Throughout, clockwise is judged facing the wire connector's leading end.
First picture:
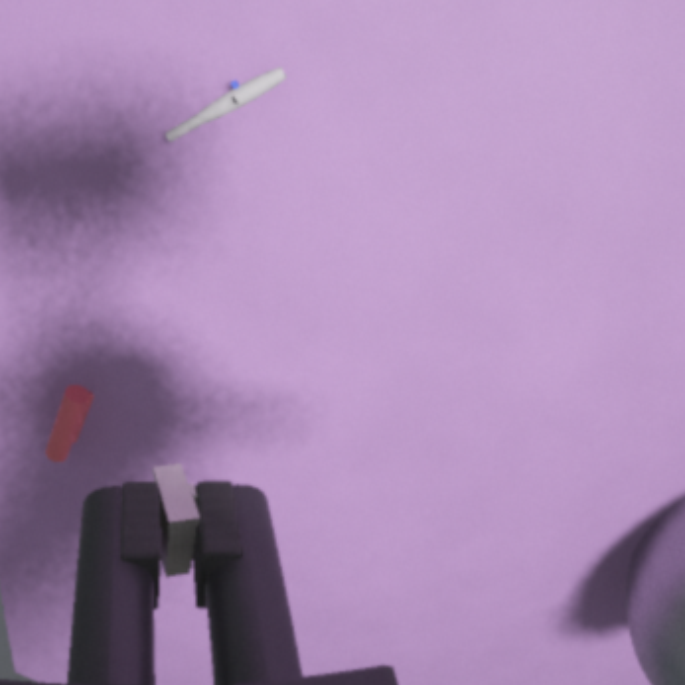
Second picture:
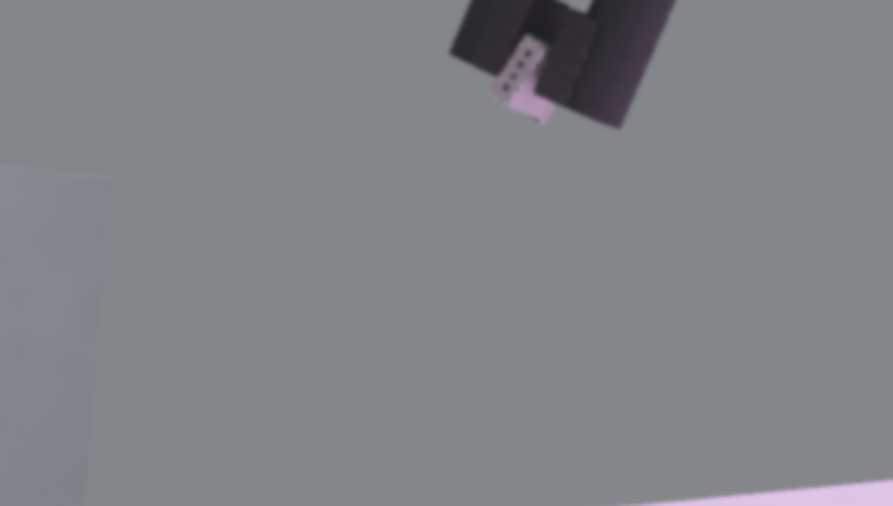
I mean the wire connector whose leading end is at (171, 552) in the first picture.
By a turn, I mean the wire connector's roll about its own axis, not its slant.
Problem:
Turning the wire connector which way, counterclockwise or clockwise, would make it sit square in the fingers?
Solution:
Counterclockwise
